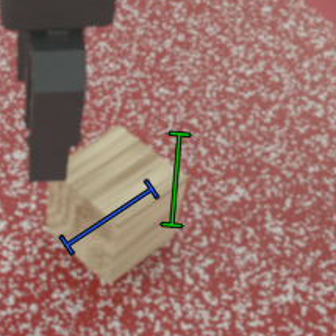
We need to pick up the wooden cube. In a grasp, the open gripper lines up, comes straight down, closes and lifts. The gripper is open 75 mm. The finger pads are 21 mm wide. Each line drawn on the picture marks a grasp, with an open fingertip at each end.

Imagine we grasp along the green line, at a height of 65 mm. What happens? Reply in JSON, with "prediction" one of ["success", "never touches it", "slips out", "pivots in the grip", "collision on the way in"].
{"prediction": "never touches it"}
